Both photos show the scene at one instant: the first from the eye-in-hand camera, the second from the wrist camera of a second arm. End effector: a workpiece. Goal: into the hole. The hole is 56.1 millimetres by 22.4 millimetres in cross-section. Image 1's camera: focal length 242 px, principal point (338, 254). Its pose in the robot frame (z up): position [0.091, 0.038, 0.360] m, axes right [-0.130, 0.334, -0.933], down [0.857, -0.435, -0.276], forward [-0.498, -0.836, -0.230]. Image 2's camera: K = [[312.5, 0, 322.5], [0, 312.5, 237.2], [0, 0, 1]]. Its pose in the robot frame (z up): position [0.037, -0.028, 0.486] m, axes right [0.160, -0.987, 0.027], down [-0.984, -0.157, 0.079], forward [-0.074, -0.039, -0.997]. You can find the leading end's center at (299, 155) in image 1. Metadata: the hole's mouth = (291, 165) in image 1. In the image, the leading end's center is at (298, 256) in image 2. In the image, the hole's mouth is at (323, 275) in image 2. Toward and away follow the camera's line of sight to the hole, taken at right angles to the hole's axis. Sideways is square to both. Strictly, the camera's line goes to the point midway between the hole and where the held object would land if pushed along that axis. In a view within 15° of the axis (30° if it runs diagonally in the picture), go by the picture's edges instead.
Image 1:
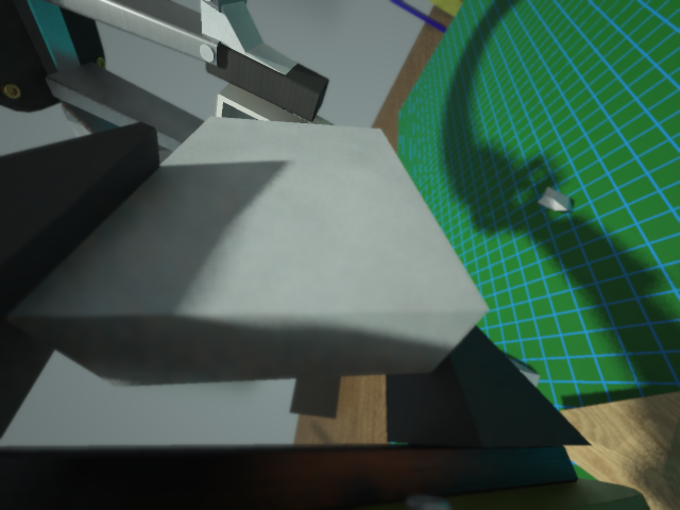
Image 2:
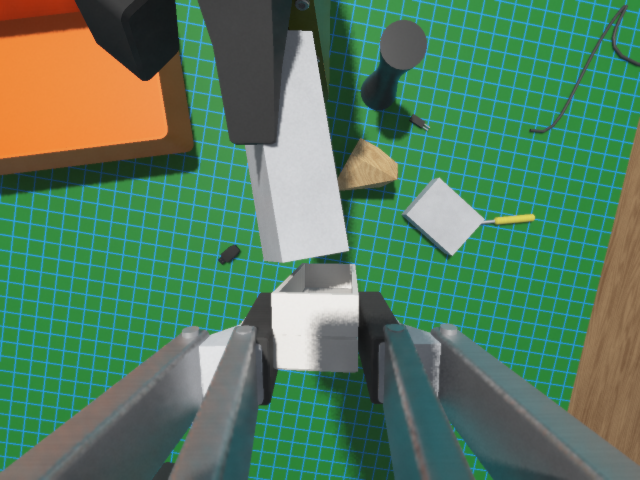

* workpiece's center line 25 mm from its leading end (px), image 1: (296, 191)
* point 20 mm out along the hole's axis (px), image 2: (323, 224)
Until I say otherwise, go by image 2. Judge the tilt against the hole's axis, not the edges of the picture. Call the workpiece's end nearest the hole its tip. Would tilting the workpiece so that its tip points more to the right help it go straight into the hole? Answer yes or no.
no
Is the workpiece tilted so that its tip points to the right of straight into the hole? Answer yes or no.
yes
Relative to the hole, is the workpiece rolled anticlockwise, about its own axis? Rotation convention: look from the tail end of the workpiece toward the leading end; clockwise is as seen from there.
yes
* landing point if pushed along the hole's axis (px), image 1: (302, 146)
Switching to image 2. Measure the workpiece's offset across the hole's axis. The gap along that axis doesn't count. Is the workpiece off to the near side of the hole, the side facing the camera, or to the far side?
far
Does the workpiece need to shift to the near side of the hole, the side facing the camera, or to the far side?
near
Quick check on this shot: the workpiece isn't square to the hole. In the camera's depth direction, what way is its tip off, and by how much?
Toward the camera, 5°
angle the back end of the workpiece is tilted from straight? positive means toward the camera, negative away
-5°
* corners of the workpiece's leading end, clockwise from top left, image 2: (263, 260), (308, 253), (349, 250), (282, 262)
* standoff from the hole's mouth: 6.9 mm
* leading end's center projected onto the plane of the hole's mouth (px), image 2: (298, 274)
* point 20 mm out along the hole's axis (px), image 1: (281, 196)
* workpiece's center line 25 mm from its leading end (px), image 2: (288, 194)
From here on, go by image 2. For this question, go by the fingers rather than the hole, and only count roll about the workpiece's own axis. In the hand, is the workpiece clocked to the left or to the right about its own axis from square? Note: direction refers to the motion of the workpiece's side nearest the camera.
right
